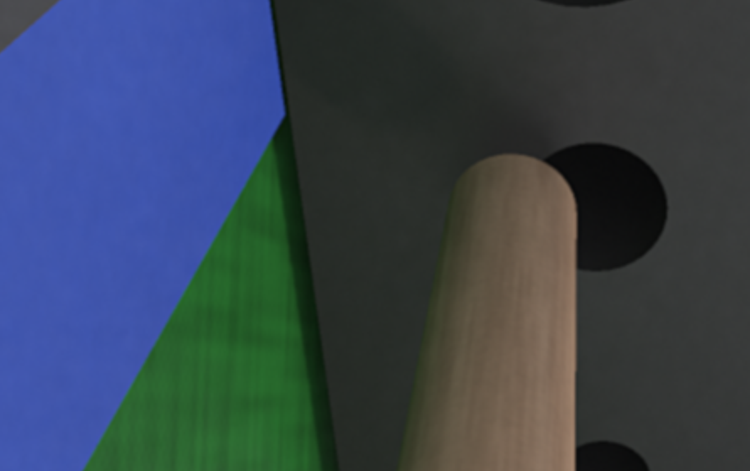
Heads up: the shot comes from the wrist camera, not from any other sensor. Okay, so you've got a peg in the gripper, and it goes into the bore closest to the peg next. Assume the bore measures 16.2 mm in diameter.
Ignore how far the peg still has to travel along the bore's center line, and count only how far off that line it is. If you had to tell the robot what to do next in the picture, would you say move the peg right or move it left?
I'd say move it right.
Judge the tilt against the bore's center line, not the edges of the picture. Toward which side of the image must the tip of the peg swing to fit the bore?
Right
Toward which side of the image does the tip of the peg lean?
Left
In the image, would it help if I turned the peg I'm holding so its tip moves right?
Yes
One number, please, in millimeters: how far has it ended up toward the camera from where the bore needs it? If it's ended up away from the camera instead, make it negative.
+2.0 mm
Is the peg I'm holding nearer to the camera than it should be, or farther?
It's nearer than it should be.
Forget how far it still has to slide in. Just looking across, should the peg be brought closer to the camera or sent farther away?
farther away
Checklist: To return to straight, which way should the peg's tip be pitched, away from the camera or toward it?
The tip should be pitched 2.1° toward the camera.
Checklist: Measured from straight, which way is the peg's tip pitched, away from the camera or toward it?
The tip is pitched 2.1° away from the camera.
